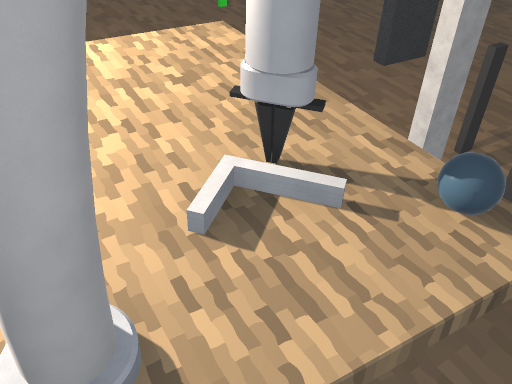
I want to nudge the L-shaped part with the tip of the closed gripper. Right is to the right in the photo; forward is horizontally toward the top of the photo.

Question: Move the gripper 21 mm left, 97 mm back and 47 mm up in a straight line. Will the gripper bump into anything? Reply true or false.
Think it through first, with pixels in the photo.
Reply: Path of the gripper's tip: [273, 159] to [255, 175]
Height above the table: 4 mm to 51 mm
After 34 mm, a finger hits the L-shaped part at [259, 155].
Answer: true
